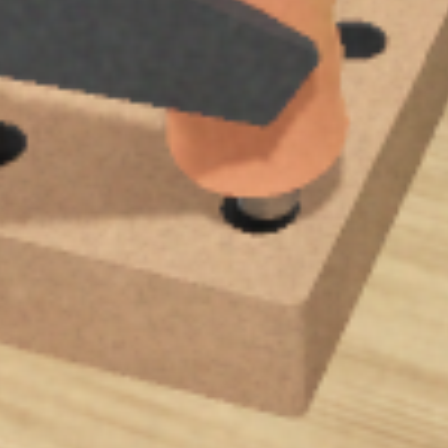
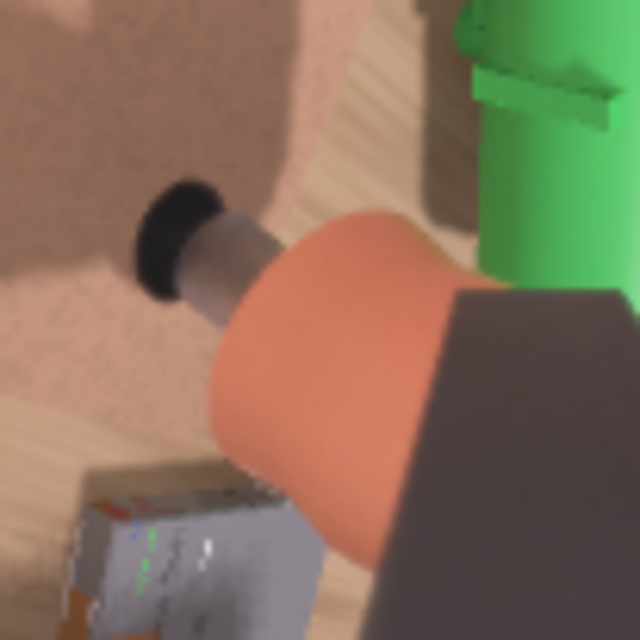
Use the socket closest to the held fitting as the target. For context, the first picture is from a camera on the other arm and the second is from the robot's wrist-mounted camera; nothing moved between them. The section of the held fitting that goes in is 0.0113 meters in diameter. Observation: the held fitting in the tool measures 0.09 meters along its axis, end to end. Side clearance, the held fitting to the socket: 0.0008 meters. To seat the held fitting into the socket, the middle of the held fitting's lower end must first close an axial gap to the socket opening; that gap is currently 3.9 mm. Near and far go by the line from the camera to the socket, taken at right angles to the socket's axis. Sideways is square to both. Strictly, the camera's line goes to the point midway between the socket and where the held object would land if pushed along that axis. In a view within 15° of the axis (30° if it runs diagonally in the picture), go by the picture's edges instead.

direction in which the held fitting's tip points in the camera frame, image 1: [0.07, 0.62, 0.78]

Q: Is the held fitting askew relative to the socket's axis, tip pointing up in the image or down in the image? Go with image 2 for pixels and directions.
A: up

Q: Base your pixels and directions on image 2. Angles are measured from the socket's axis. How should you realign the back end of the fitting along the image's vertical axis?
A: Tilt it up
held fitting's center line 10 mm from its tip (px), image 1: (263, 158)
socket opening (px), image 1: (260, 207)
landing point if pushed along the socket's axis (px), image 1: (269, 210)

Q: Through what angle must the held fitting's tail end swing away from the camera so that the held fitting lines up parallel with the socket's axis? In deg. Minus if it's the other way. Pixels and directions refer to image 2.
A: +1
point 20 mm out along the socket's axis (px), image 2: (317, 296)
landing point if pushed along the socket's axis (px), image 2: (191, 248)
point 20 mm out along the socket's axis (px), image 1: (257, 118)
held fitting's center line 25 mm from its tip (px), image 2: (370, 377)
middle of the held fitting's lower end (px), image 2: (215, 258)
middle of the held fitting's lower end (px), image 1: (268, 194)
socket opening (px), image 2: (181, 241)
